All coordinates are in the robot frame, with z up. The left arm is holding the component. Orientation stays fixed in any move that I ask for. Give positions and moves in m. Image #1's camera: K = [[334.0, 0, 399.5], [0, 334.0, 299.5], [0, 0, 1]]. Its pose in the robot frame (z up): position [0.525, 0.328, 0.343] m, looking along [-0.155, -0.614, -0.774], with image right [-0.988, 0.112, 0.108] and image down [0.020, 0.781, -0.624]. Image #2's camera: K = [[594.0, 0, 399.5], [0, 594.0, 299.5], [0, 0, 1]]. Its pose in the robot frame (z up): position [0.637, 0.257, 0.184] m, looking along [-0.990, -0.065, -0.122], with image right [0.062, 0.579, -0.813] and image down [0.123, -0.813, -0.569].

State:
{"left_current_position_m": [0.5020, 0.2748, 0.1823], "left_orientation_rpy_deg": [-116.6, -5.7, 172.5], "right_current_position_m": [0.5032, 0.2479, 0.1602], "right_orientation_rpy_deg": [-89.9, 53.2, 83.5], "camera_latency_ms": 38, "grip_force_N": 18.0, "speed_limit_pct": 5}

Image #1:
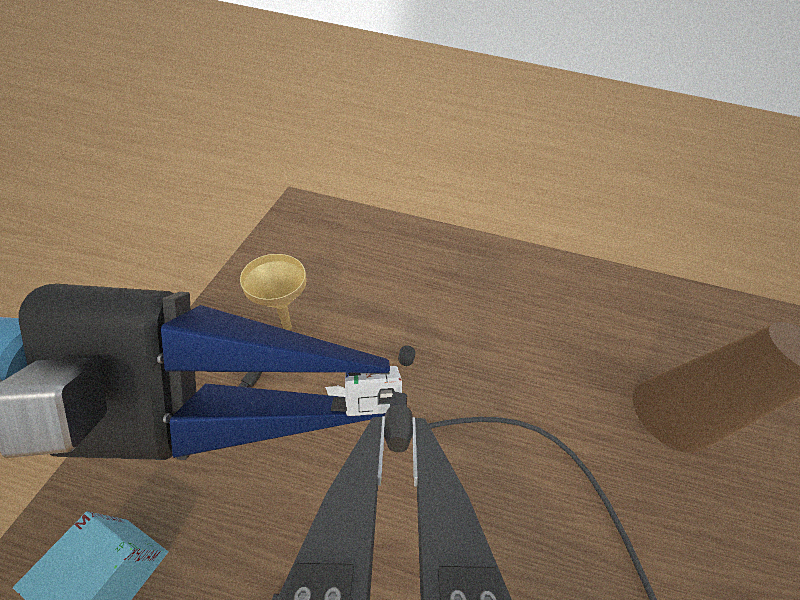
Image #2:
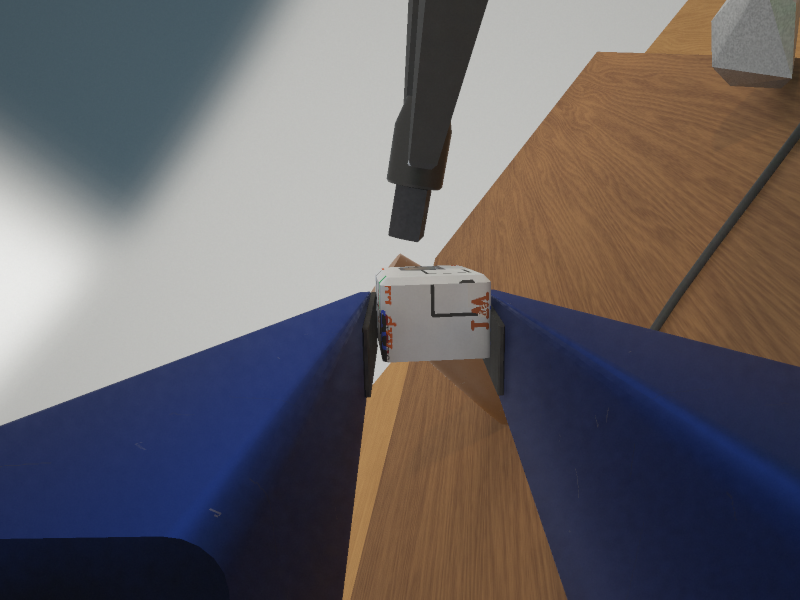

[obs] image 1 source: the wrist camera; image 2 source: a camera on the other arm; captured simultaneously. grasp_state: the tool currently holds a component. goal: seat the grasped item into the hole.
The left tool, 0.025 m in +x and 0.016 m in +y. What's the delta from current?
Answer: [0.0250, 0.0160, 0.0000]
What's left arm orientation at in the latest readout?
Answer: [-116.6, -5.7, 172.5]
